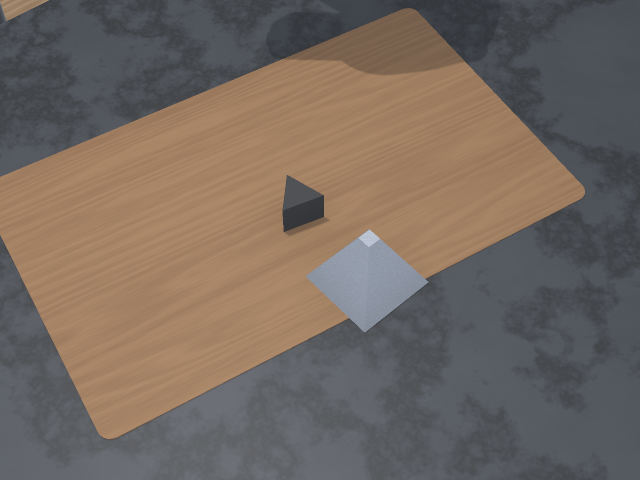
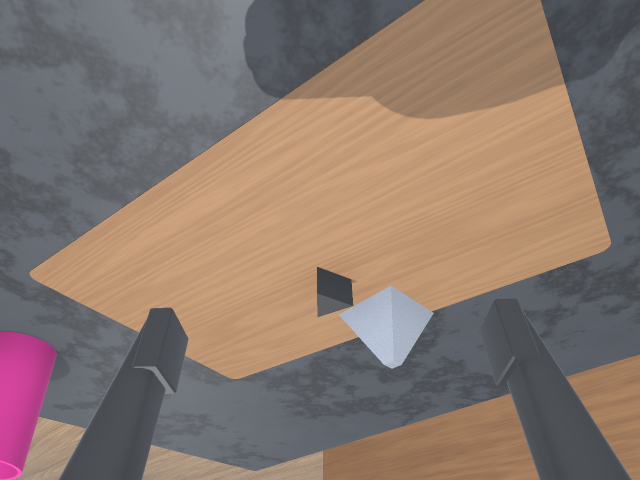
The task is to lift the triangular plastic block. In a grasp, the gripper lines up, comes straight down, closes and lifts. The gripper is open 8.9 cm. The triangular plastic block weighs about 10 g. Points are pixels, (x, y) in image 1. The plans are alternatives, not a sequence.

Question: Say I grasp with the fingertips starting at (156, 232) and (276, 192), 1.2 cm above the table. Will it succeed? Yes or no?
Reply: No

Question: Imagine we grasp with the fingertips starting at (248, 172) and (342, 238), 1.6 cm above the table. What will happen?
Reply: A finger hits the solid steel pyramid on the way in.
